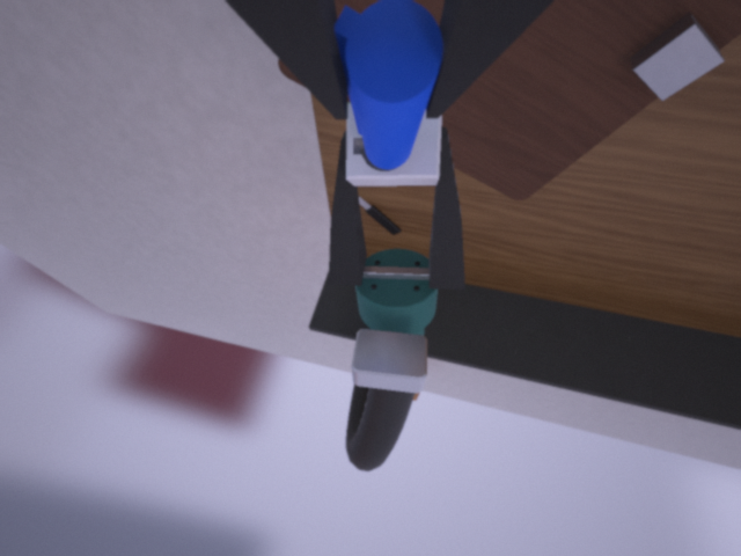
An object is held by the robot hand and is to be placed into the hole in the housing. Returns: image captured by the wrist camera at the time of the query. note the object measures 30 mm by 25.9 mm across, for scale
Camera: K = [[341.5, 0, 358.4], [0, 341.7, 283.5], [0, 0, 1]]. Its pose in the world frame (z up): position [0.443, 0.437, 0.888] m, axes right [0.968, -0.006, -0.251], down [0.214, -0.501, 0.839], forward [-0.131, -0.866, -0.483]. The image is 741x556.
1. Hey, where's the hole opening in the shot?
(385, 145)
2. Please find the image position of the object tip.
(388, 144)
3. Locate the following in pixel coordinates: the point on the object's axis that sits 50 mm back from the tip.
(390, 111)
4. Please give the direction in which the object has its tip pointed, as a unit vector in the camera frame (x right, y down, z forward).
[0.07, -0.14, 0.99]
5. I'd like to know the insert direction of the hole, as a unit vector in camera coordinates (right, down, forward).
[0.16, -0.14, 0.98]
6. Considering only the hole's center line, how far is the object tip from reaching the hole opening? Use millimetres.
Hard to tell when looking along the axis: roughly 0 to 10 mm. A side view would settle it.
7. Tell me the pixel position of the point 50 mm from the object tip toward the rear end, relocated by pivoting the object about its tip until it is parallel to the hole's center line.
(378, 112)
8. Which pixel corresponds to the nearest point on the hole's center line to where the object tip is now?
(384, 142)
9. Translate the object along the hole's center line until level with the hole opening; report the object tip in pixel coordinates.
(389, 147)
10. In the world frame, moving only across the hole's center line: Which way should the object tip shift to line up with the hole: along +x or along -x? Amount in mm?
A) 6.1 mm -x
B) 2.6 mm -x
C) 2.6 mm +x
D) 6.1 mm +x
B
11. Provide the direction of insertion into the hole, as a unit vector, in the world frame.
[0.00, -0.78, -0.63]
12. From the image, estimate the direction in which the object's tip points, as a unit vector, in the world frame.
[-0.09, -0.79, -0.61]
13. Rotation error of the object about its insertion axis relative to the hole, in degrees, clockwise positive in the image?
+30.5
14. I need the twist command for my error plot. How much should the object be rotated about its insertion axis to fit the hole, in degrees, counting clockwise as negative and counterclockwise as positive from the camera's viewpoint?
30.5°
